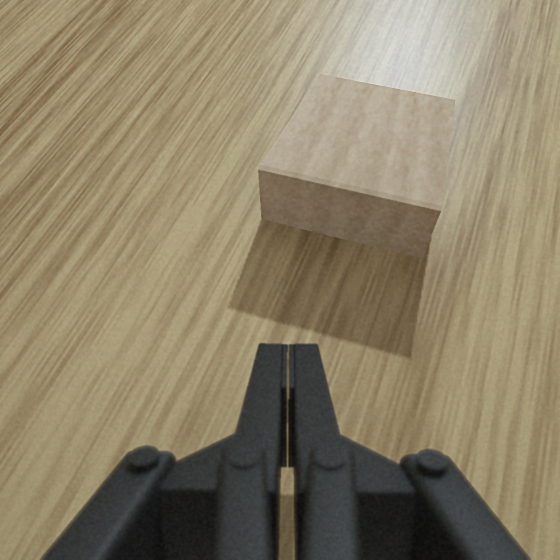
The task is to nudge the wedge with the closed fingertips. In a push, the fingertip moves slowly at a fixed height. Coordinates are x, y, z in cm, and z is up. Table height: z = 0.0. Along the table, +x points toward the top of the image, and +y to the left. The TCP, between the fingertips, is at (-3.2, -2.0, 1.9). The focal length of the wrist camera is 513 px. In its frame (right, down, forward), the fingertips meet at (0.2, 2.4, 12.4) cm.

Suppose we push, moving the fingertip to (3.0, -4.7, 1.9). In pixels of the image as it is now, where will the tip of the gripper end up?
(375, 183)

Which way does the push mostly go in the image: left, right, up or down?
up

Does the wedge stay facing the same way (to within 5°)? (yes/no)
no
